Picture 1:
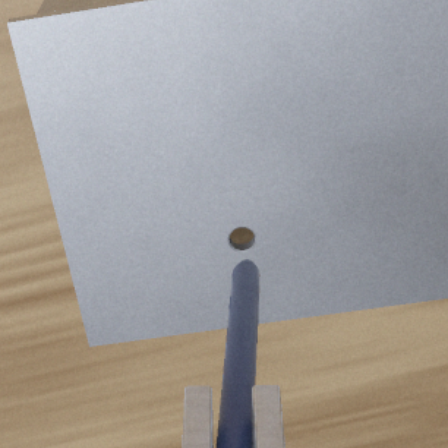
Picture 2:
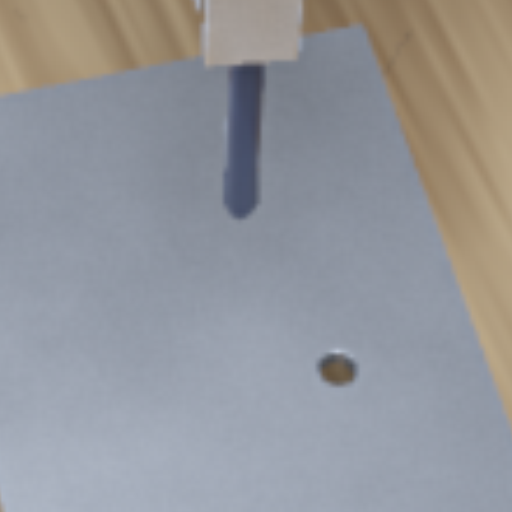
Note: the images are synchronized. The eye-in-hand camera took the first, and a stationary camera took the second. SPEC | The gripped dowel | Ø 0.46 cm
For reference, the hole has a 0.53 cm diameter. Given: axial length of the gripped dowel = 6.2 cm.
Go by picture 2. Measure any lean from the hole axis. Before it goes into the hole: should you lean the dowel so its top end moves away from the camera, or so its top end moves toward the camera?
away

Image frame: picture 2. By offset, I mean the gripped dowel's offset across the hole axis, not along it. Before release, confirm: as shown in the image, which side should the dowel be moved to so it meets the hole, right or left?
Right

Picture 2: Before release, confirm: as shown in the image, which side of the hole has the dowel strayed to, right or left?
Left

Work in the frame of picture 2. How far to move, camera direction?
3.7 mm away from the camera.

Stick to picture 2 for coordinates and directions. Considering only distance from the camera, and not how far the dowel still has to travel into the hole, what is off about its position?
It is too close to the camera

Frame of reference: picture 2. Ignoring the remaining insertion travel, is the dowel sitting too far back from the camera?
No.
